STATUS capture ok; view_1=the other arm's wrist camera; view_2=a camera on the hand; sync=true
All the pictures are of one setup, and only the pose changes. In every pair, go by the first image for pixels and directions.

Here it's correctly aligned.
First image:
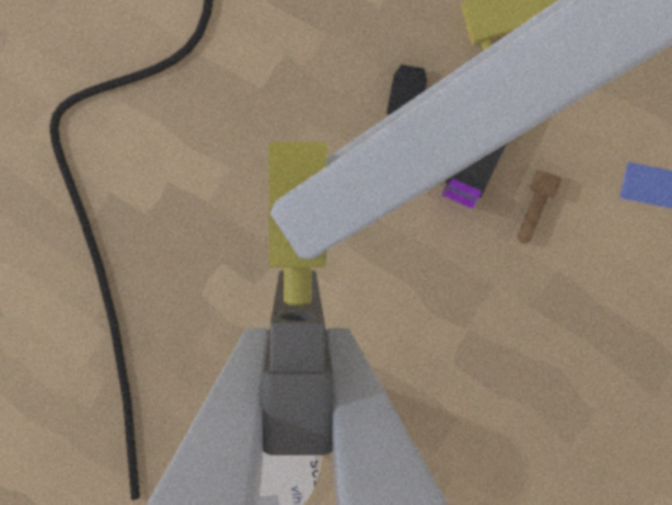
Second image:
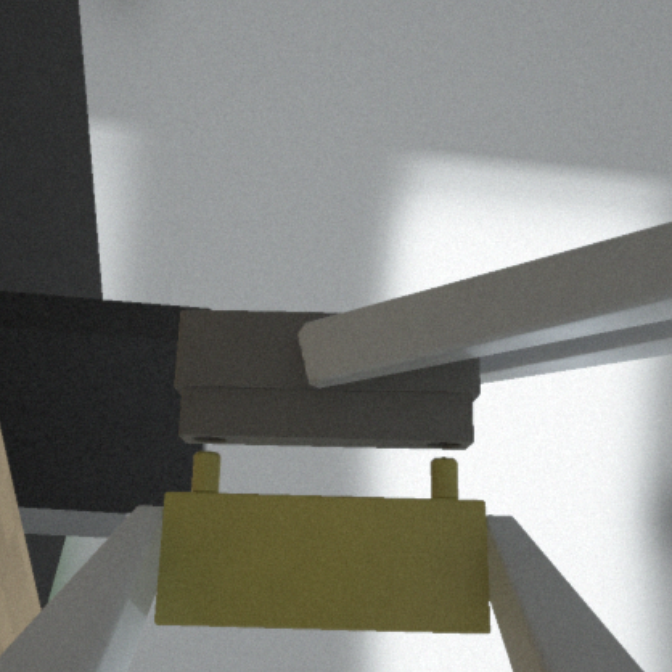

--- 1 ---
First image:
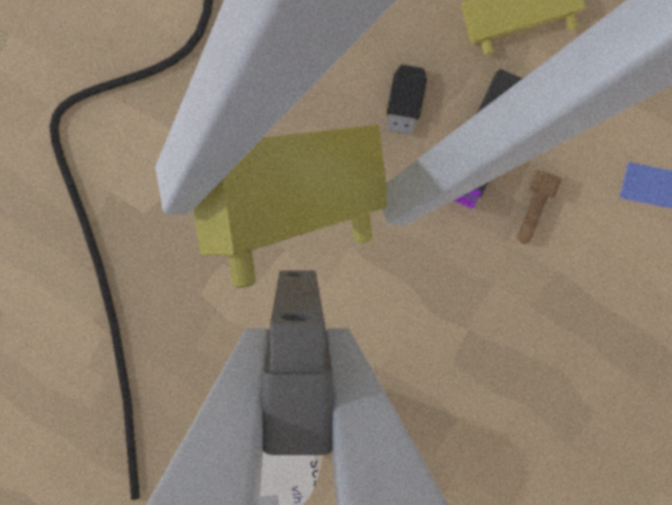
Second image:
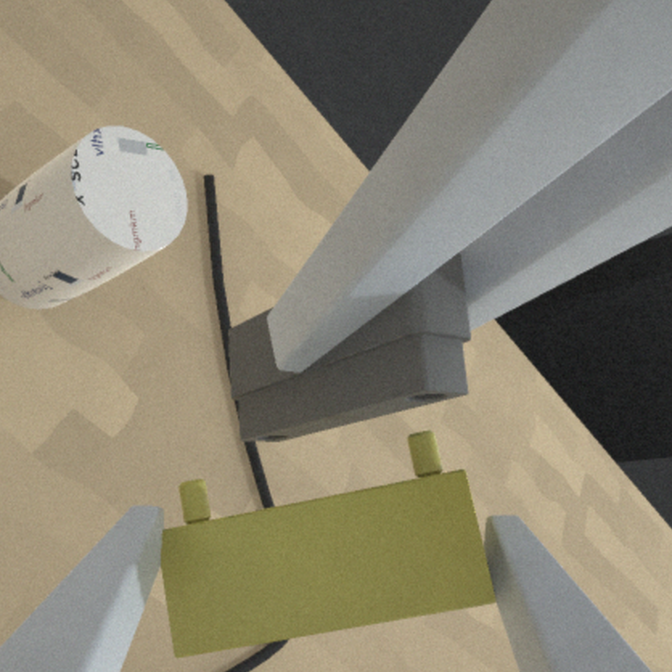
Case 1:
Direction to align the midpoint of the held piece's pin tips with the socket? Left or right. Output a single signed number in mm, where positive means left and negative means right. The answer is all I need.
3.2
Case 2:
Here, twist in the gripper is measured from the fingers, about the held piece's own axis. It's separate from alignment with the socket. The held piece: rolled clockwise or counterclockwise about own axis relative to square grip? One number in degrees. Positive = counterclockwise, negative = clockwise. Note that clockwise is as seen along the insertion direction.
11
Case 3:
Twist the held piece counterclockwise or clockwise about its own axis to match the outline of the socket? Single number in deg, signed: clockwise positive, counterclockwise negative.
-41
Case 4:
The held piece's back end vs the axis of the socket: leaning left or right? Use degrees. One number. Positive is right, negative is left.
-8
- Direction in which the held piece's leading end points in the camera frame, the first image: [0.14, 0.99, 0.08]
